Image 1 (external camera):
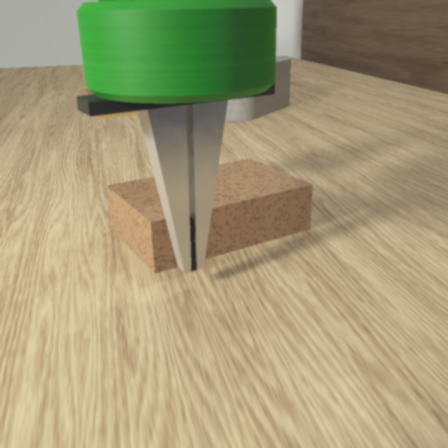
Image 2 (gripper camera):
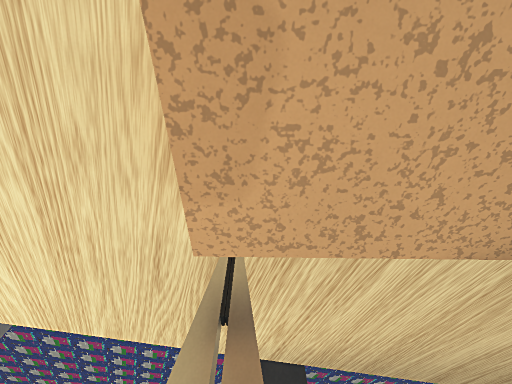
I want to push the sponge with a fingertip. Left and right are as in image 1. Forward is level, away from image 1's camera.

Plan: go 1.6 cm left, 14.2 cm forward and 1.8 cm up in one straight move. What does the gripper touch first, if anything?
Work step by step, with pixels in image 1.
Path of the gripper's tip: [190, 268] to [180, 156]
Height above the table: 1.1 cm to 2.9 cm
After 2.2 cm, a finger hits the sponge at [182, 214].
Answer: The sponge
